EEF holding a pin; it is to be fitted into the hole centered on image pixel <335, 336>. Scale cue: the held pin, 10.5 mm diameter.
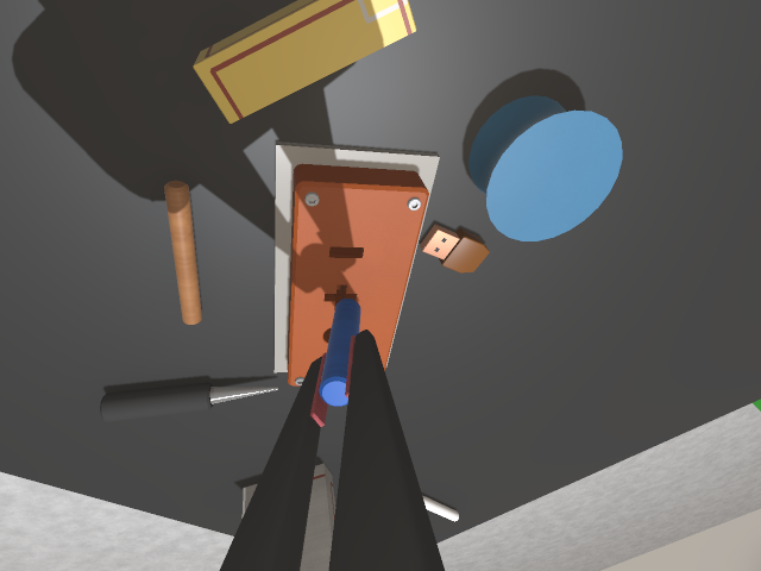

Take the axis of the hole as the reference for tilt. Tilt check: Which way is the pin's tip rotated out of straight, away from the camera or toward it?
The tip is rotated 19° away from the camera.

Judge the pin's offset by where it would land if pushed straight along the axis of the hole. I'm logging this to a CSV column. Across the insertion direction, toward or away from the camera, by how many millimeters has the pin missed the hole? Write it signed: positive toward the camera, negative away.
17.4

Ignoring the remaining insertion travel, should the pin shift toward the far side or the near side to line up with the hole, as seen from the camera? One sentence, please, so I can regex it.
It should shift toward the far side.

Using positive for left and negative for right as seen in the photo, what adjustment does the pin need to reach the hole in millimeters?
+7.2 mm

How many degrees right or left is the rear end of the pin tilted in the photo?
9° left.
